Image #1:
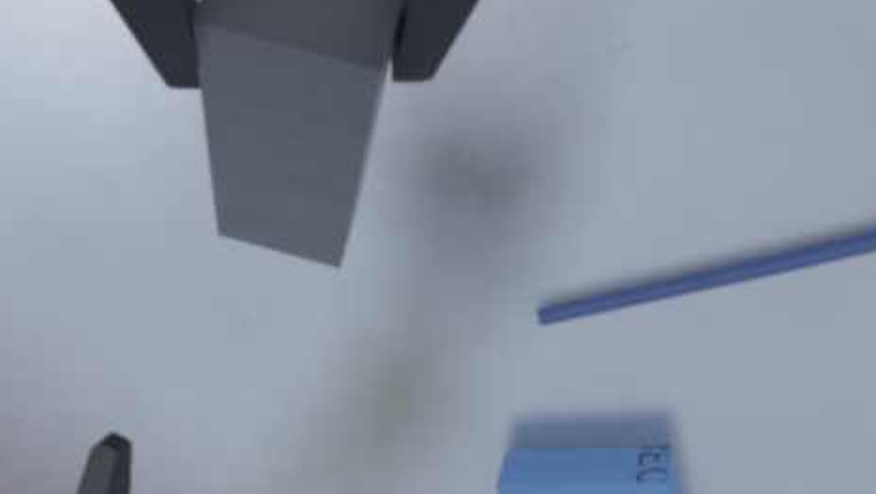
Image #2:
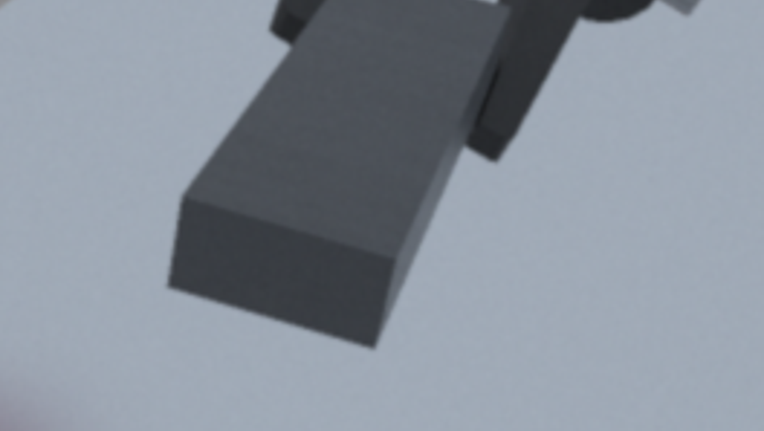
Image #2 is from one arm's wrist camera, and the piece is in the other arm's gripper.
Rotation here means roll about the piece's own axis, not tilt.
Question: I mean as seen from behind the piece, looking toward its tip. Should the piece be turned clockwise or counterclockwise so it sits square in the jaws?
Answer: counterclockwise
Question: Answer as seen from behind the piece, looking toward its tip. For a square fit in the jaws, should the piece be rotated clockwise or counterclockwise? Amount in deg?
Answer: counterclockwise, 17°
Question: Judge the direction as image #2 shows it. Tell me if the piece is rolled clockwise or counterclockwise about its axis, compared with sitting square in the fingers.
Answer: counterclockwise
